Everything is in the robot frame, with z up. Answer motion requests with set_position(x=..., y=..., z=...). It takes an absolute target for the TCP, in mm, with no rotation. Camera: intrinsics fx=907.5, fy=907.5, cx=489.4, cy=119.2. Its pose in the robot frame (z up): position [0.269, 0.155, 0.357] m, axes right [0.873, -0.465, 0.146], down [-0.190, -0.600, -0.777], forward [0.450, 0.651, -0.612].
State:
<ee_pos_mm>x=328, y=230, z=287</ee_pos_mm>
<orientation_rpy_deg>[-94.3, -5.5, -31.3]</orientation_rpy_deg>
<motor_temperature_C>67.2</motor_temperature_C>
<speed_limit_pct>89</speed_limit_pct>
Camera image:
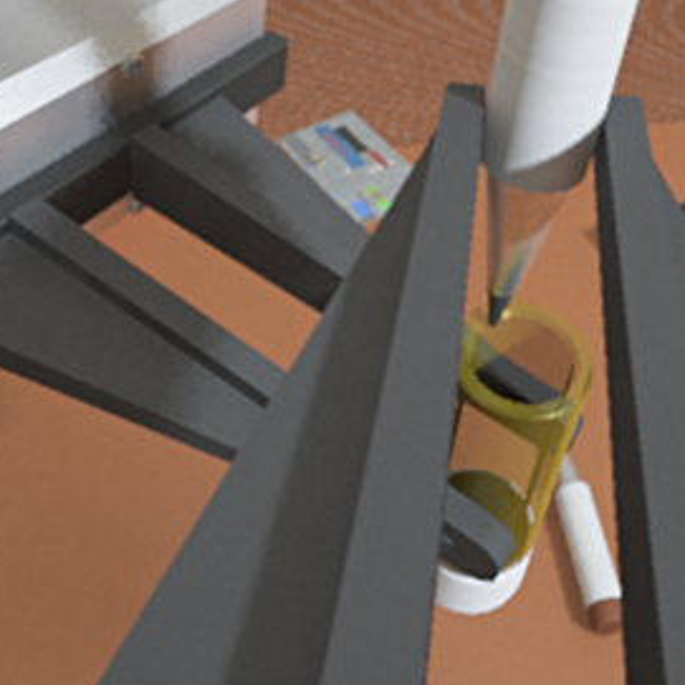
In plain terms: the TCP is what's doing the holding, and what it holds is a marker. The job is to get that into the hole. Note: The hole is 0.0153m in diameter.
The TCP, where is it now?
x=328, y=230, z=287
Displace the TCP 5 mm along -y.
set_position(x=328, y=225, z=287)
